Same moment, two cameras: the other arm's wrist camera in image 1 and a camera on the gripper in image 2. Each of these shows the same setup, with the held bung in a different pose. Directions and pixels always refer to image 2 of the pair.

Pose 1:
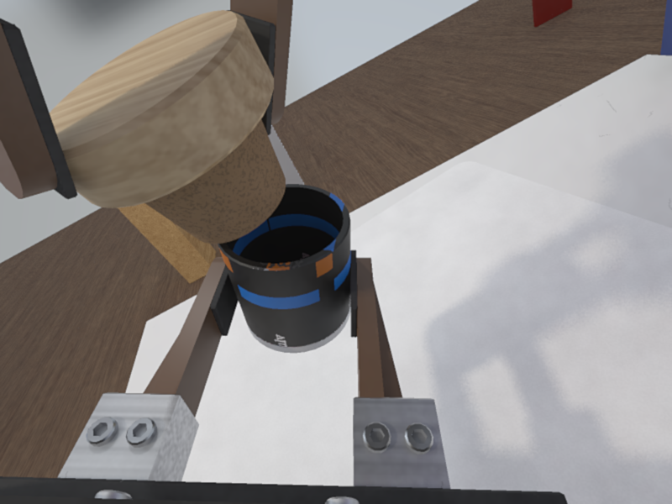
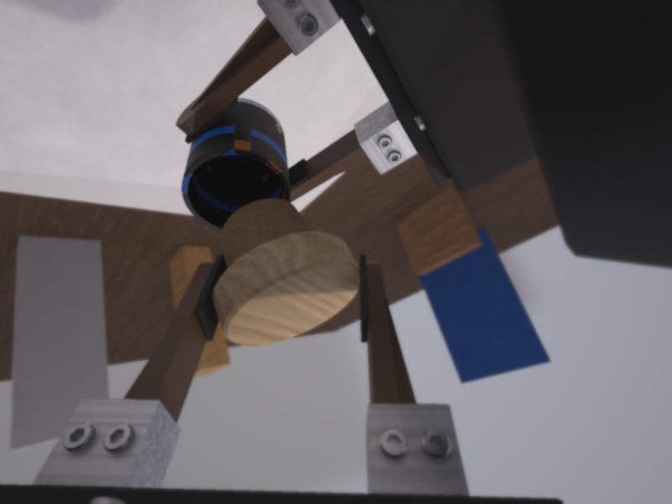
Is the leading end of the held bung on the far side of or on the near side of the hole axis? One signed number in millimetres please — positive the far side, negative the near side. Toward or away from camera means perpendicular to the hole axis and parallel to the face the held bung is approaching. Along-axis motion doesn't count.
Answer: 7
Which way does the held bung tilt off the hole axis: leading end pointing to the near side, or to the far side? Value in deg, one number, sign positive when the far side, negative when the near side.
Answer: -7
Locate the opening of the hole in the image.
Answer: (238, 196)

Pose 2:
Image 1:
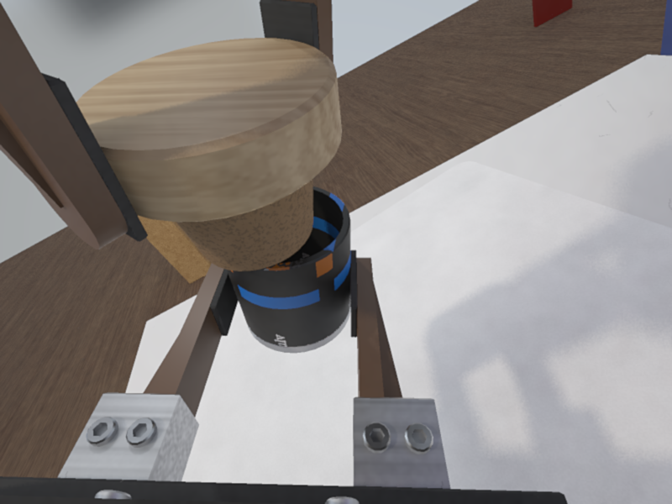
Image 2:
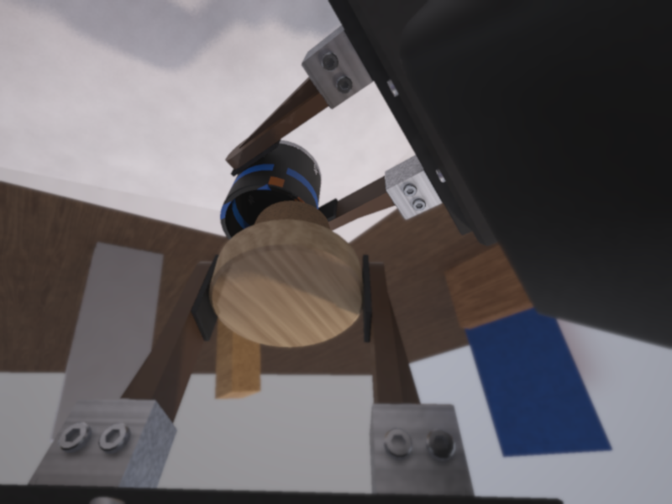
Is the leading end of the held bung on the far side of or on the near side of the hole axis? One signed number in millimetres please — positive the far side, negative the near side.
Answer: -4
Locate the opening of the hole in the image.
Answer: (268, 226)

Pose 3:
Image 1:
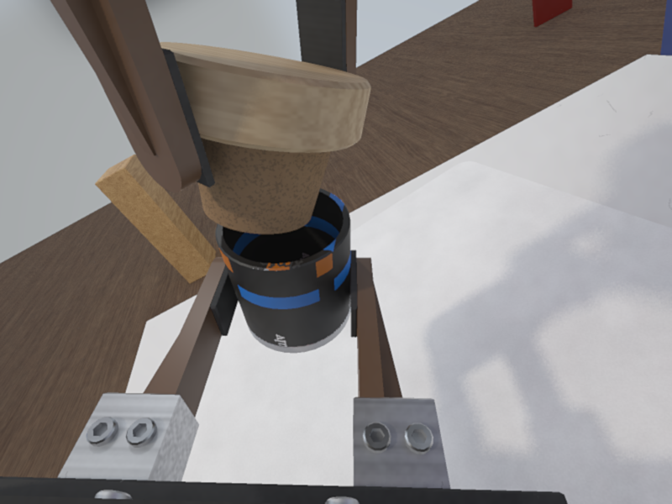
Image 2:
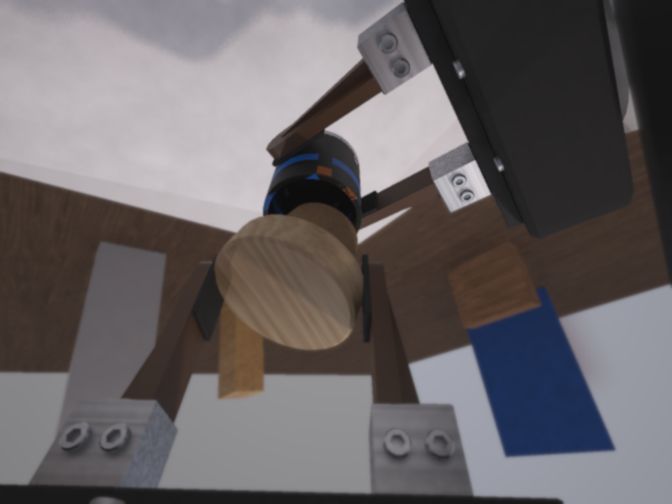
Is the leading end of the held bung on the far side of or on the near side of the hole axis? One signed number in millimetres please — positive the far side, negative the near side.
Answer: 4
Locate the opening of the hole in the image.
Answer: (312, 218)

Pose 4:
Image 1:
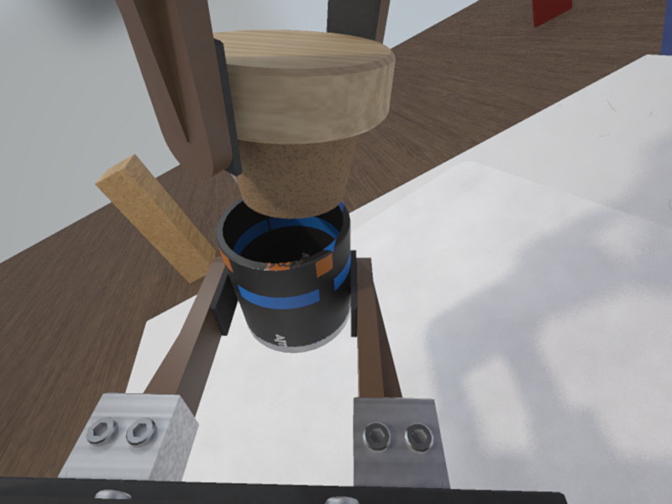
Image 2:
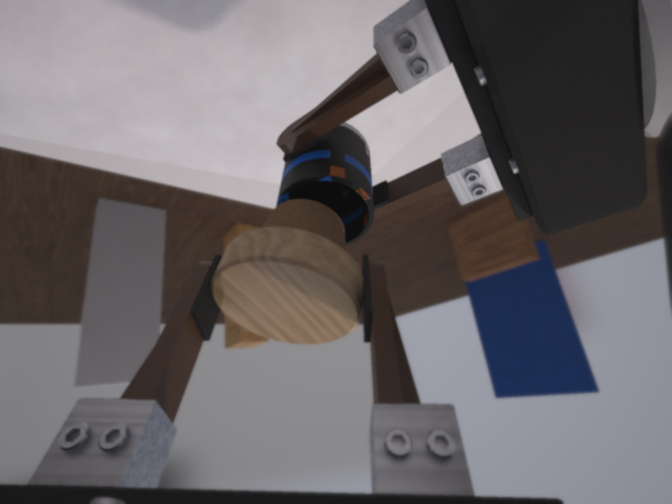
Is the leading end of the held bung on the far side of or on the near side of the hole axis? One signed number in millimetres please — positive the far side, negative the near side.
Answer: 1
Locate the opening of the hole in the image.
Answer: (324, 216)
